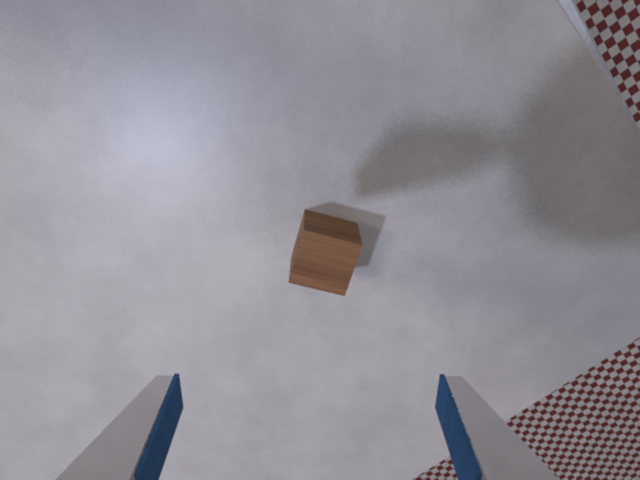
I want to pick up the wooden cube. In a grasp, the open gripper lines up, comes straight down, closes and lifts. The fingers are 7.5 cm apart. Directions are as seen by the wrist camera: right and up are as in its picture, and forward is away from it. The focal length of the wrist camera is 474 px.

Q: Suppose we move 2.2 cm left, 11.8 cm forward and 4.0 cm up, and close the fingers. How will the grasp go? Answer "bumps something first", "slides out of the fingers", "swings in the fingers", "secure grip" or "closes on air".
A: bumps something first

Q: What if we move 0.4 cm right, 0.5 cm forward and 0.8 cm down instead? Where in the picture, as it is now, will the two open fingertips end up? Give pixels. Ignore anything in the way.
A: [199, 410] and [445, 410]

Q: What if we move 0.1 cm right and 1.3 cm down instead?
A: [186, 435] and [441, 435]

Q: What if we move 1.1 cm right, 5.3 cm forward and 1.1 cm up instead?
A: [246, 321] and [431, 322]

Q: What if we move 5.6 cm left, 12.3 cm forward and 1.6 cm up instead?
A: [145, 289] and [281, 290]

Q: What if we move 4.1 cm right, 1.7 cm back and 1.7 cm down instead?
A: [322, 476] and [611, 476]

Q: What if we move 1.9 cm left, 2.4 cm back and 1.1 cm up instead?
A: [76, 377] and [385, 377]
